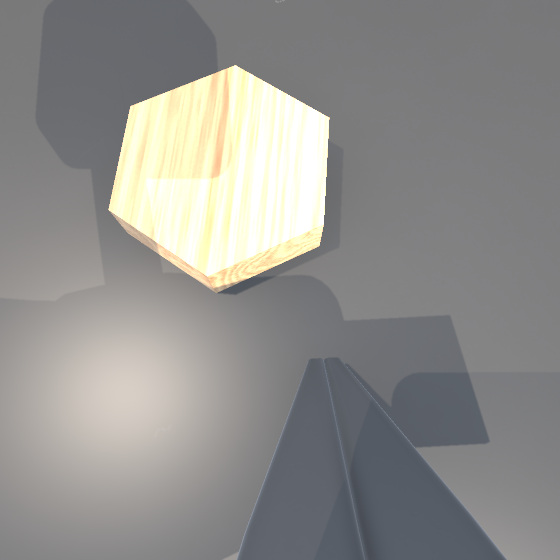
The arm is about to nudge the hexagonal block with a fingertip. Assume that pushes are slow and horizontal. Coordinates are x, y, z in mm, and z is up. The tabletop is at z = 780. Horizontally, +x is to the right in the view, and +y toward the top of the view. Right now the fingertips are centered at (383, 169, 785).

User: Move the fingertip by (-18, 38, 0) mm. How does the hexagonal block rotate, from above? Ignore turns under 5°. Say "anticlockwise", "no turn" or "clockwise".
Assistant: no turn

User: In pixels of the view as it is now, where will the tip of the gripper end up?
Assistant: (251, 228)
